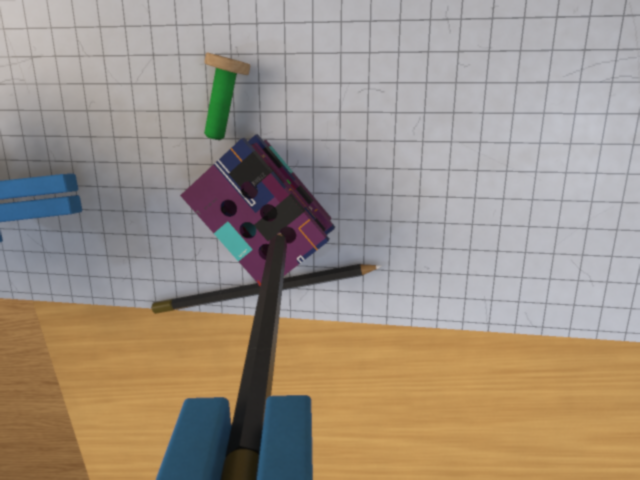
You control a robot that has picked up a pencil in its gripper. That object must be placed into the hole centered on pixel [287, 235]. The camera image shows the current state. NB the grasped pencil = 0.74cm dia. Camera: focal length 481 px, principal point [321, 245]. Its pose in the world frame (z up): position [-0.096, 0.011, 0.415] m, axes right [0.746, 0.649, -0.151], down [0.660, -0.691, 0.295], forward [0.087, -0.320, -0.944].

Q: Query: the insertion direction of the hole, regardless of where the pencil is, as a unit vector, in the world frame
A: [0.00, 0.00, -1.00]
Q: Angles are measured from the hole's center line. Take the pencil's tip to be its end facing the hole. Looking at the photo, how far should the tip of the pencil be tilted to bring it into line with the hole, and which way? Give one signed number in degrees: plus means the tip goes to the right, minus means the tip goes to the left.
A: 10°
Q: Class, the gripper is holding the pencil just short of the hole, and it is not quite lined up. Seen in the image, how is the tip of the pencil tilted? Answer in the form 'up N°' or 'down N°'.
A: up 3°
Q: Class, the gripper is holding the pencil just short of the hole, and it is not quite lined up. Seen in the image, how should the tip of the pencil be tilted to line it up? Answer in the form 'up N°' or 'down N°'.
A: down 3°
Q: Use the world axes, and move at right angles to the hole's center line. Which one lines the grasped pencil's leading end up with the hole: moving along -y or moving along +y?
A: -y
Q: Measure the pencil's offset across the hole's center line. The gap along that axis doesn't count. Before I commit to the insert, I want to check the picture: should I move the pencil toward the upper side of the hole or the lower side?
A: Move it toward the lower side in the picture.
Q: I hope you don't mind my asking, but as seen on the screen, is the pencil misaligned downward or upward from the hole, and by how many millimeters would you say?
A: Upward, 6.3 mm
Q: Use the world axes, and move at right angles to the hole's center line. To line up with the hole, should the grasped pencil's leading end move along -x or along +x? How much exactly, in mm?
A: +x, 3.3 mm
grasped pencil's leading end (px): [279, 233]
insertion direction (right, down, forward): [0.15, -0.29, 0.94]
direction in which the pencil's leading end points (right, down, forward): [-0.03, -0.35, 0.94]
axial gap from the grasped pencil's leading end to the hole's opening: 20.0 mm
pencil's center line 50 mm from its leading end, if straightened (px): [245, 273]
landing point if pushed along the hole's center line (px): [289, 222]
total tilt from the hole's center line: 11°
